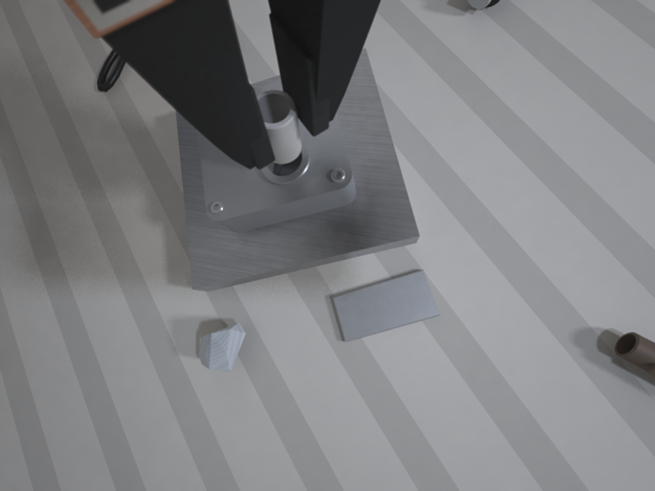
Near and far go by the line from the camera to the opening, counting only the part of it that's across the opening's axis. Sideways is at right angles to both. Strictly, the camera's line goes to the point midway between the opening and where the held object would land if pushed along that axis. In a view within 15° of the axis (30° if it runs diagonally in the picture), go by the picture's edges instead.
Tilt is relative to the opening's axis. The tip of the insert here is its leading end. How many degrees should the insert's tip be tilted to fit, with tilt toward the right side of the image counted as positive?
10°

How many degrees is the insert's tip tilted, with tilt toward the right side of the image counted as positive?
-10°

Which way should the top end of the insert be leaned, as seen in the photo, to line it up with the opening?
Left

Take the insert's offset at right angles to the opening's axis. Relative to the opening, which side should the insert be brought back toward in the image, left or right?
Left

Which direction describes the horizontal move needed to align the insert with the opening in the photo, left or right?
Left
